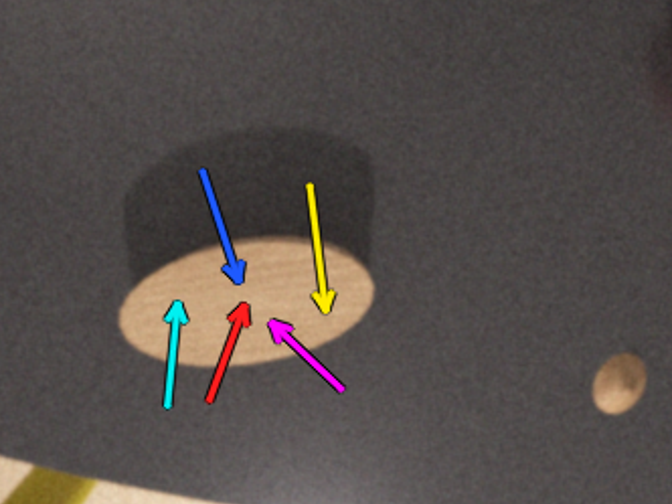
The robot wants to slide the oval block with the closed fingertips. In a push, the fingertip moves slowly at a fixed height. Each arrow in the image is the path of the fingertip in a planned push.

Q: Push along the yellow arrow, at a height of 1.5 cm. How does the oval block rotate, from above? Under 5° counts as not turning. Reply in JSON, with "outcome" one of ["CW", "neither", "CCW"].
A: {"outcome": "CW"}
